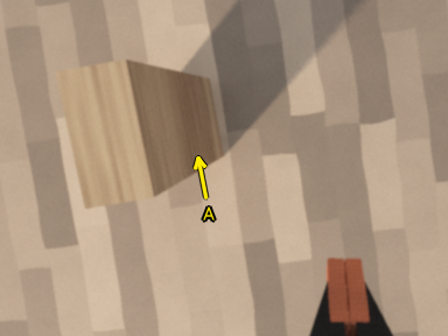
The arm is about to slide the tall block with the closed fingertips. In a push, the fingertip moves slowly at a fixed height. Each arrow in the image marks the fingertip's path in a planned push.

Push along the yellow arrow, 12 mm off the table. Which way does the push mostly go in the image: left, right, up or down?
up

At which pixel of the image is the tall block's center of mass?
[164, 126]

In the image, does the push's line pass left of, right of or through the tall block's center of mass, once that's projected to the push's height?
Through it

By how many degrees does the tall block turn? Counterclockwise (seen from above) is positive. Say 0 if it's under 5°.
0
